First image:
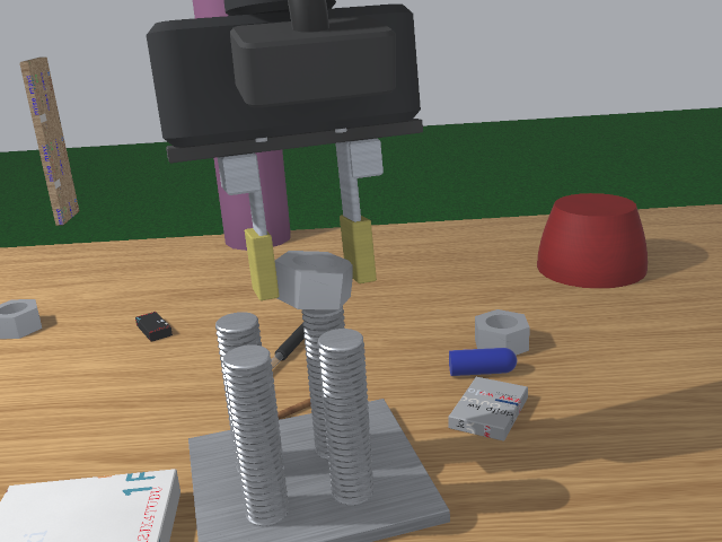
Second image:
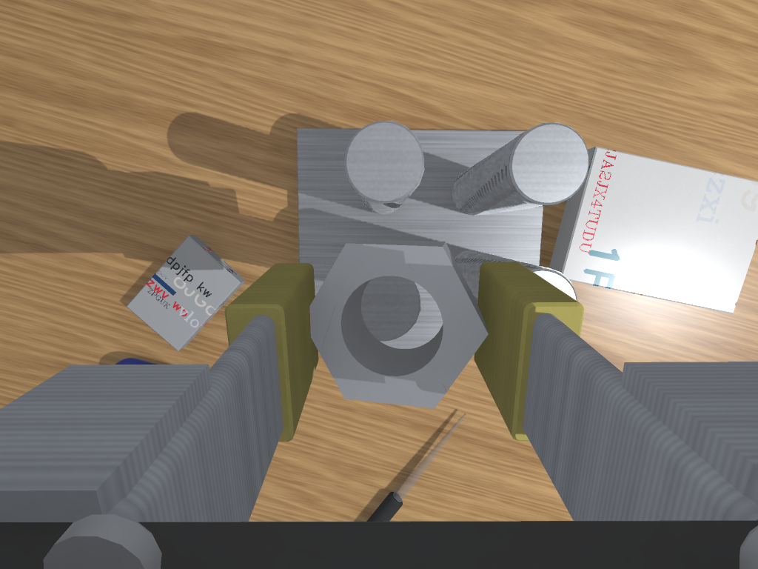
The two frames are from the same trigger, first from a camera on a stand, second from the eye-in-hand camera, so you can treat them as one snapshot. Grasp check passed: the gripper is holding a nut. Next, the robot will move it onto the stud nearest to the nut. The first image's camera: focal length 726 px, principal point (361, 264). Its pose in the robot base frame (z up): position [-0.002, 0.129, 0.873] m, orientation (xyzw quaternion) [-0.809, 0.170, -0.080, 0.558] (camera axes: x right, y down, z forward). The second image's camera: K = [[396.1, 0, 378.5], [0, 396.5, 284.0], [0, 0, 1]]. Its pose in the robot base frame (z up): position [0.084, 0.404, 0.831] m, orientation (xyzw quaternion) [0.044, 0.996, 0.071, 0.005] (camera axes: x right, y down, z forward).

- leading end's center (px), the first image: (311, 296)
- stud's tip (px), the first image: (322, 306)
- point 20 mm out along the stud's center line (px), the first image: (318, 266)
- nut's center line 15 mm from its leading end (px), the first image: (314, 265)
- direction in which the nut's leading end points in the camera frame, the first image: [-0.12, 0.95, 0.30]
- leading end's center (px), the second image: (402, 308)
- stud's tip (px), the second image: (382, 304)
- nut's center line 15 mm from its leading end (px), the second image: (392, 324)
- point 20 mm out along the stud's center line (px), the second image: (383, 324)
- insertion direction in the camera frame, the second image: [0.00, -0.14, 0.99]
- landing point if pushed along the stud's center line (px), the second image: (401, 303)
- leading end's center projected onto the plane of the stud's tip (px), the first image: (312, 308)

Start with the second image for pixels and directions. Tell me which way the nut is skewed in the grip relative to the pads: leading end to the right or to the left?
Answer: right

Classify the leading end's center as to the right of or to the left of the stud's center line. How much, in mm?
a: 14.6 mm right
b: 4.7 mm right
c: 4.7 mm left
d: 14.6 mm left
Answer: b

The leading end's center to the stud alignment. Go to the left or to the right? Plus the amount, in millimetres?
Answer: left, 4.7 mm

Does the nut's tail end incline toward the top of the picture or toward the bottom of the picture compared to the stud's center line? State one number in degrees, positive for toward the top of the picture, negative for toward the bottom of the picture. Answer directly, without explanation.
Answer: -1

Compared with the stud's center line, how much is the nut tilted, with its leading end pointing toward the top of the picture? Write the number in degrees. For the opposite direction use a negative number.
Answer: 1

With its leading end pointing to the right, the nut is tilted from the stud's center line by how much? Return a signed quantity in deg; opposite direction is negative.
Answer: 11

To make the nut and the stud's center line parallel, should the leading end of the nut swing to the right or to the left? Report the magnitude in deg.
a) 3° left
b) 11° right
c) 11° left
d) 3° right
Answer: c

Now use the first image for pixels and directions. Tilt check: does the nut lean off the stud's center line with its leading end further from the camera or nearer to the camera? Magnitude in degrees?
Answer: nearer, 3°
